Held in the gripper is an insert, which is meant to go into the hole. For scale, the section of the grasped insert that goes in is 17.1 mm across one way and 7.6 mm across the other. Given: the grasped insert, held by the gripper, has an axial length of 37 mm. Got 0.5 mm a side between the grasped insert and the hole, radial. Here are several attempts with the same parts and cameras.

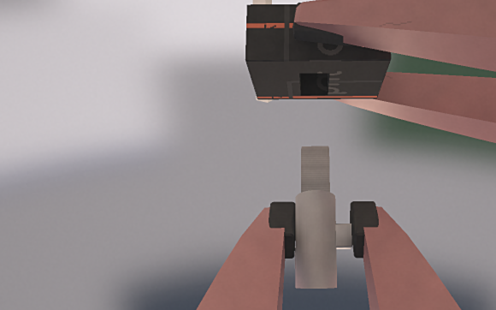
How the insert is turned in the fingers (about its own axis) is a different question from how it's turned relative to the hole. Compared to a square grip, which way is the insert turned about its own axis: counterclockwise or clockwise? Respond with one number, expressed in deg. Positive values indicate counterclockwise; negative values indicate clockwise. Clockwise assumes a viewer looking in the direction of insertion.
0
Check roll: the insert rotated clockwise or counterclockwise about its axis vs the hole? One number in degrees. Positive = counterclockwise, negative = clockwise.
0
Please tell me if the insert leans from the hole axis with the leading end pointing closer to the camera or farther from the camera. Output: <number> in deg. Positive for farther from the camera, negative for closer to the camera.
0
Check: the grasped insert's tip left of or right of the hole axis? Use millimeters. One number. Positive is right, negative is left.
0
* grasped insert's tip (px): (315, 153)
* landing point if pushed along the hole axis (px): (314, 85)
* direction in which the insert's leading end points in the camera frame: [-0.01, -0.97, 0.26]

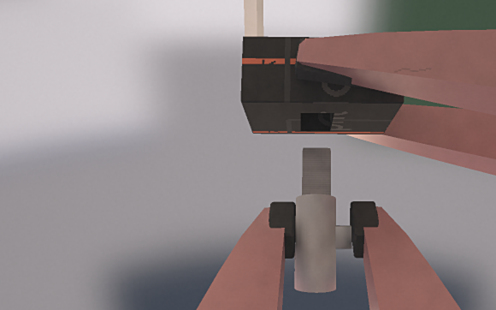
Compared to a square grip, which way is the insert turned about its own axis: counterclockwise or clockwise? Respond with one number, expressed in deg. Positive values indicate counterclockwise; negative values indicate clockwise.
0
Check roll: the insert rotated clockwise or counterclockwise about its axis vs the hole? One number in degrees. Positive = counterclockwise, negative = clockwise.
1
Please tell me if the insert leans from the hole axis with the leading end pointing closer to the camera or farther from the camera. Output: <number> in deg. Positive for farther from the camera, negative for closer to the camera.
-2
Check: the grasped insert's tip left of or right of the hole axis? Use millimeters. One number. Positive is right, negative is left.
0
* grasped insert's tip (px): (316, 153)
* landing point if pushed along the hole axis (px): (316, 131)
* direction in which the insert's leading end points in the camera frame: [0.01, -0.98, 0.20]
